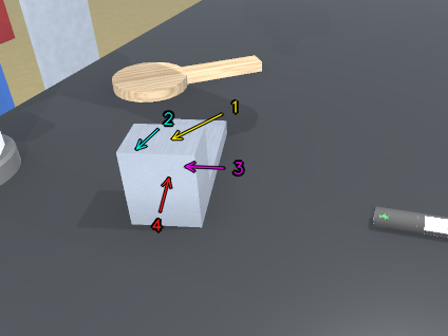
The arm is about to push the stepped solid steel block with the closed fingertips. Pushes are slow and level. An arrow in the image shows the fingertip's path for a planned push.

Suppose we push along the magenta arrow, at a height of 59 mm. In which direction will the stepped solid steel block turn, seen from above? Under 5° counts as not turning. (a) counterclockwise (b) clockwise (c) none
b

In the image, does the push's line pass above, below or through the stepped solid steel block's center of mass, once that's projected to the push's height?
Below it

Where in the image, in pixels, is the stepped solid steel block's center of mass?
[176, 166]

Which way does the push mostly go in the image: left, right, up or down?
left

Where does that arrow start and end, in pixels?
From [223, 168] to [185, 166]
